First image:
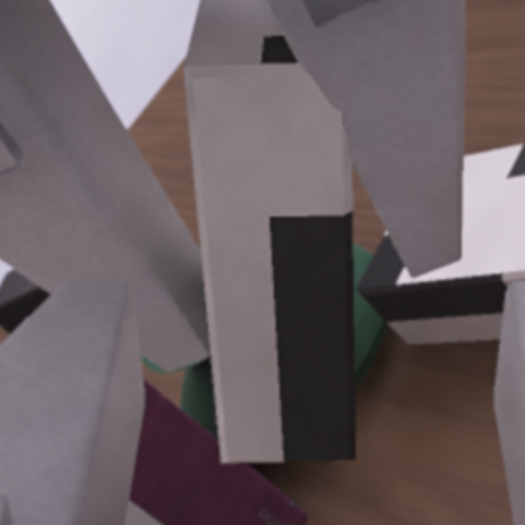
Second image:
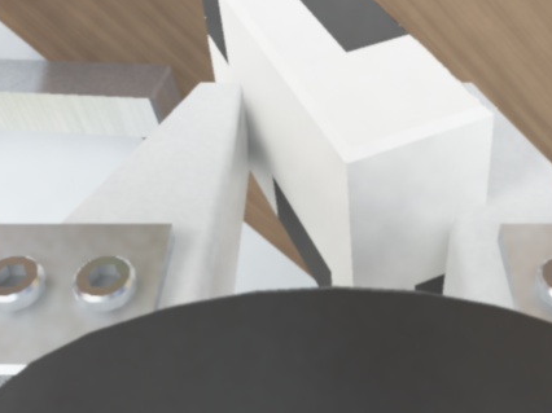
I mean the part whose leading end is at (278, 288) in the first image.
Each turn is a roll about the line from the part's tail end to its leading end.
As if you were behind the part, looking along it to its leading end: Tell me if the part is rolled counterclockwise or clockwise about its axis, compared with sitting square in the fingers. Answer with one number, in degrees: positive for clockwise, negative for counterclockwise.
-24
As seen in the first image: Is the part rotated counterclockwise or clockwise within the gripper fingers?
Clockwise
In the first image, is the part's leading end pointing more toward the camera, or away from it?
Toward
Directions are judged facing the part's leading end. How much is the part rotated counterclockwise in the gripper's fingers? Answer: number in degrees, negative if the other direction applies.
-24
